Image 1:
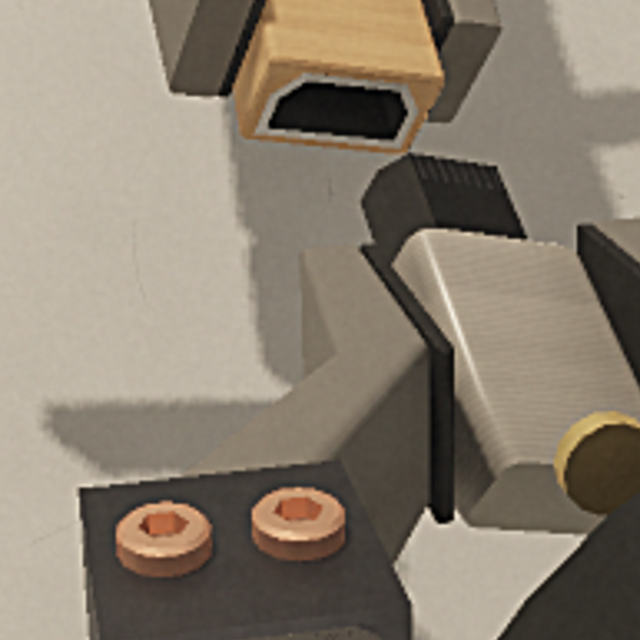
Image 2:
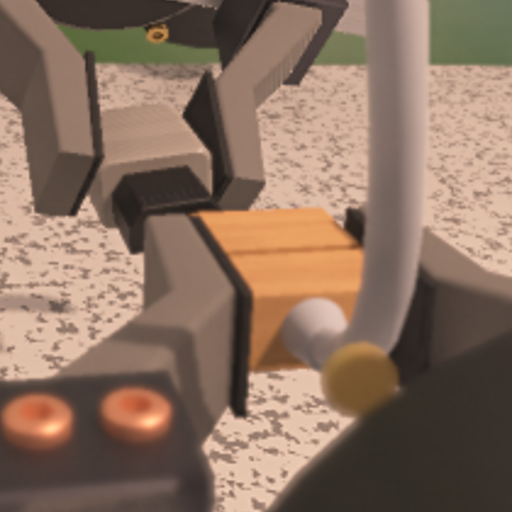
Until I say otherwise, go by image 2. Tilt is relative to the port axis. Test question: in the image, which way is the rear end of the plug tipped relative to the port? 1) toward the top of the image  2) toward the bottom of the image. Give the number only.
1
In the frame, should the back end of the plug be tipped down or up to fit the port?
down
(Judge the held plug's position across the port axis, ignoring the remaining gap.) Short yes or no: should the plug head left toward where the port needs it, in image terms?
No
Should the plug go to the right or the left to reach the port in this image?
The right
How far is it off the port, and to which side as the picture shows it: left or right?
8.8 mm to the left
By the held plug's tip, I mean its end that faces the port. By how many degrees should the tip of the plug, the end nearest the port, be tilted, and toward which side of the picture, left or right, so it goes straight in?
2° to the left
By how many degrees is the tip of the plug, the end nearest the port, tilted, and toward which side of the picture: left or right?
2° to the right
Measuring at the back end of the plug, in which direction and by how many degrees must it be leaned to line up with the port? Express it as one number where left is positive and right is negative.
-2°
